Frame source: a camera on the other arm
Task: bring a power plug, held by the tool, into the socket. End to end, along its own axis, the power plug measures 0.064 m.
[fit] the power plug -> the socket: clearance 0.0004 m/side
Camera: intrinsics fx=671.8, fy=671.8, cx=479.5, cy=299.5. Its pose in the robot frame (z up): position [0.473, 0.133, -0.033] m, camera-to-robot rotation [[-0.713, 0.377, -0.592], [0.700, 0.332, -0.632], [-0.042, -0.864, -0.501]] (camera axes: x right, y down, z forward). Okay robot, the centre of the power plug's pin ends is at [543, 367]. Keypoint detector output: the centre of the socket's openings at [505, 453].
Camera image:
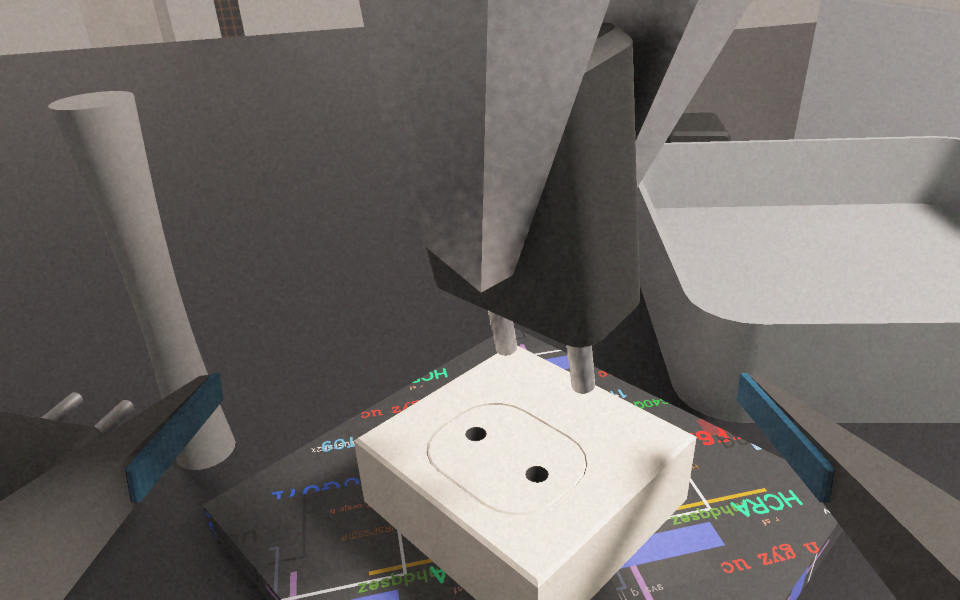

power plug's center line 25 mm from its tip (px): [527, 262]
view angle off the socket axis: 47°
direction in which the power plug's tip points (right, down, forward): [0.17, 0.79, 0.60]
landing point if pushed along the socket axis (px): [542, 476]
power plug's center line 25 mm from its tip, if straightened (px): [544, 251]
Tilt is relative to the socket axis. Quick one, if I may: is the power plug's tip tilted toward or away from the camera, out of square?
Away
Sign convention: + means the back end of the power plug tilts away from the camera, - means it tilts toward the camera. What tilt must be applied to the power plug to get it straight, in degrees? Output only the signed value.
+7
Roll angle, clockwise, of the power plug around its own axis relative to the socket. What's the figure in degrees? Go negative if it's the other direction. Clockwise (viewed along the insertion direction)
-2
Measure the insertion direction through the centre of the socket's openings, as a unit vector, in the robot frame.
[0.00, 0.00, -1.00]
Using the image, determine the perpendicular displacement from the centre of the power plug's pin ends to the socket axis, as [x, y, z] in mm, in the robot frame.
[0.3, -10.9, 0.0]
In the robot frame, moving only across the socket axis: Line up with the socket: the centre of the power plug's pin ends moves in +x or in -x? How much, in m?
+x, 0.0003 m
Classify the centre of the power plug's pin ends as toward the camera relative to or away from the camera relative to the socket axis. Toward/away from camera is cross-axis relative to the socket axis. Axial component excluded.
toward
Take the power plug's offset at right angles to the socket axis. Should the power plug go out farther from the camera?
Yes
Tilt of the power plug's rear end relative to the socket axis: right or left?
left
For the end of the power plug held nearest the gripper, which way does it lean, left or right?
left
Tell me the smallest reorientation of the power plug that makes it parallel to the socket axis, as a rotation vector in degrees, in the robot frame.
[0, -10, 0]
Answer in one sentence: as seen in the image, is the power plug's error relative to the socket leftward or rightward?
Its error is rightward.
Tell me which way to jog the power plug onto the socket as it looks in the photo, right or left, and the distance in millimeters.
Left, 8.2 millimeters
